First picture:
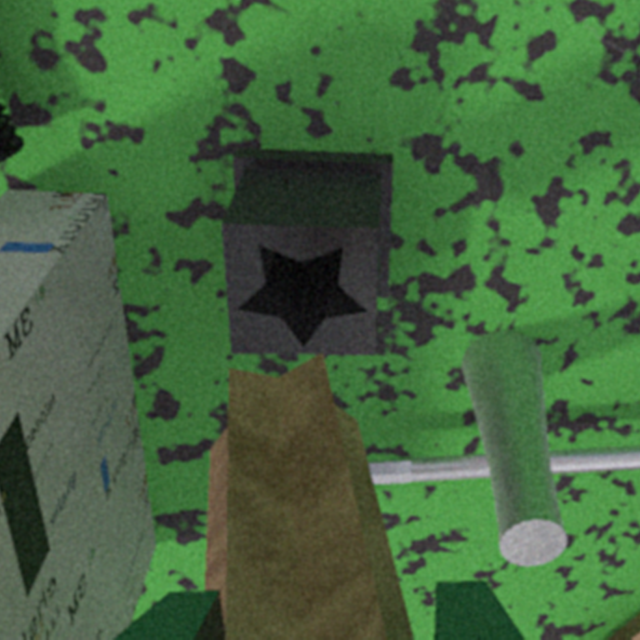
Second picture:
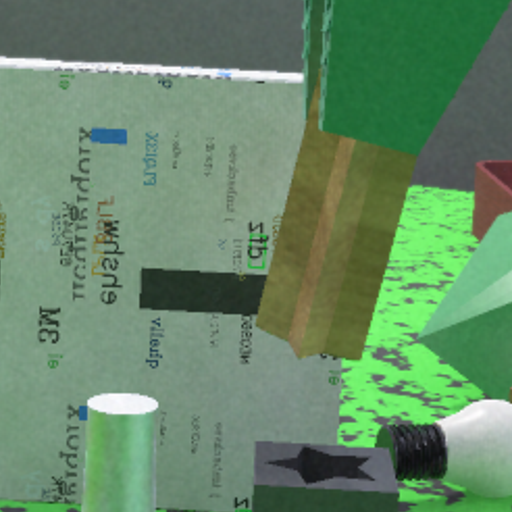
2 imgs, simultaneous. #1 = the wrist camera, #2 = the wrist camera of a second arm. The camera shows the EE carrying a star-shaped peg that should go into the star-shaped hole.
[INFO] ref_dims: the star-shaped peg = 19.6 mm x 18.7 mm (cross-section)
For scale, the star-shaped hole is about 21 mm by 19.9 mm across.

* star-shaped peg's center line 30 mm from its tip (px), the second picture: [351, 185]
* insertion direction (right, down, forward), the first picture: [-0.09, -0.46, 0.89]
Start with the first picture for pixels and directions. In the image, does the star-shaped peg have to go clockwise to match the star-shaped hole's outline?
Yes.
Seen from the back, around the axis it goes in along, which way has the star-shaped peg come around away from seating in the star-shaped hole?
Counterclockwise
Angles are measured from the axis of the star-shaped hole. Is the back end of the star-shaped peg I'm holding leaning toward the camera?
Yes.
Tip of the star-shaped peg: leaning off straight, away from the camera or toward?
Away
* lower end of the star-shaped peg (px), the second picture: [310, 339]
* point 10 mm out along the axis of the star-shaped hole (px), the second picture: [327, 411]
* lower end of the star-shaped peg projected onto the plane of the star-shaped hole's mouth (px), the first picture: [302, 312]
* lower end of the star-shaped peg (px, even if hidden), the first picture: [282, 411]
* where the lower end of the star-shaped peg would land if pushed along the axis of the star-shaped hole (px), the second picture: [303, 464]
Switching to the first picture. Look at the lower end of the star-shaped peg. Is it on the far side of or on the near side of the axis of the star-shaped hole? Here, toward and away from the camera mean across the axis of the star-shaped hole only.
far side
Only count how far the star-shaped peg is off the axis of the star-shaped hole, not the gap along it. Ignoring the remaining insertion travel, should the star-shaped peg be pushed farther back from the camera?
No.
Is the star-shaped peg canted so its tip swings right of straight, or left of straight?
Left
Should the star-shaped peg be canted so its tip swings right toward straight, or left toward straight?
Right
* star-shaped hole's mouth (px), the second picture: [324, 465]
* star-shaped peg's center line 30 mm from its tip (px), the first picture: [300, 573]
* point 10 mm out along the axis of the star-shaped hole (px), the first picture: [294, 331]
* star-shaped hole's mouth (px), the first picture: [302, 293]
